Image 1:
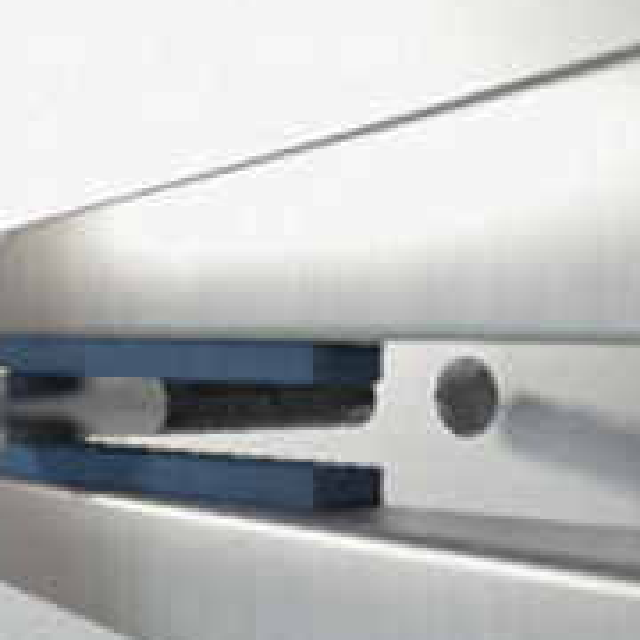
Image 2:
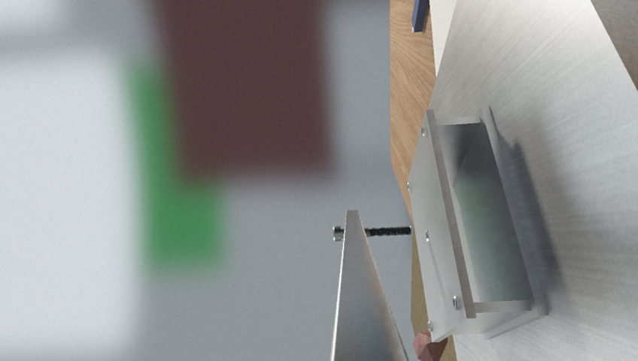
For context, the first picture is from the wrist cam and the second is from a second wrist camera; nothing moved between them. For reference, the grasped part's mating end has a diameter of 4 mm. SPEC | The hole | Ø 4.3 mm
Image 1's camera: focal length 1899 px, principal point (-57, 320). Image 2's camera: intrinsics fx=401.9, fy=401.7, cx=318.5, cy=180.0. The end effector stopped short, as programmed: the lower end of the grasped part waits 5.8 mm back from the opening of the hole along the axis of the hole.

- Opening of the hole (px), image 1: (466, 396)
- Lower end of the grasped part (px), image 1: (356, 396)
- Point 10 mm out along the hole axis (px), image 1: (351, 400)
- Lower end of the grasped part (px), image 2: (410, 230)
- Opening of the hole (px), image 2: (427, 235)
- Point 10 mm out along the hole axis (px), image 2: (401, 236)
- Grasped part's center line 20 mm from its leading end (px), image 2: (361, 232)
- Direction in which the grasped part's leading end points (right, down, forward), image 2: [1.00, -0.05, -0.07]
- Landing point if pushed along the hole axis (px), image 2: (425, 229)
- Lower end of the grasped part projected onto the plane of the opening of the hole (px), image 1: (421, 394)
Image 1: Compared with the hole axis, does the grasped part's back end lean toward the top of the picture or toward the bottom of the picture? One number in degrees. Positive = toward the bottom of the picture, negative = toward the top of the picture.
0.0
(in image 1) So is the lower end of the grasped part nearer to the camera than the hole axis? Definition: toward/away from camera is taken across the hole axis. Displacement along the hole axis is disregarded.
No
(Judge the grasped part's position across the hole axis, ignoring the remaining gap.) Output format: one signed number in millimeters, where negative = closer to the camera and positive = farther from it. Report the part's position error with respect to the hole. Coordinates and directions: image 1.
3.6
